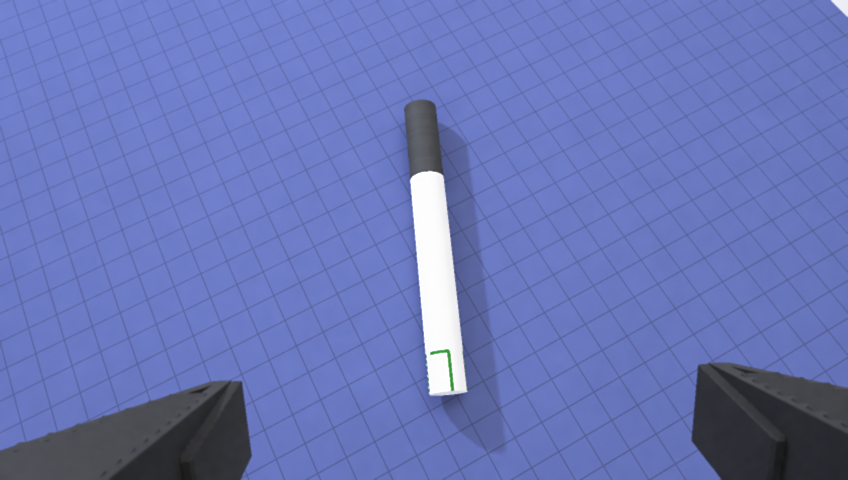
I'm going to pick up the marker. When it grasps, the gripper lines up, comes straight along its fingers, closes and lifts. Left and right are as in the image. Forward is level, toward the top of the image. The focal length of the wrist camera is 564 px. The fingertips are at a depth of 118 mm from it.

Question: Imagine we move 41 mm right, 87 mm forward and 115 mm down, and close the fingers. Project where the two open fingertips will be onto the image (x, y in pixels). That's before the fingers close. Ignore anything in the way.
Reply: (437, 231) and (643, 223)

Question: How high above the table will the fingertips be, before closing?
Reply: 14 mm

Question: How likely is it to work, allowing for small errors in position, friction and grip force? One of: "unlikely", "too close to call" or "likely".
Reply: unlikely
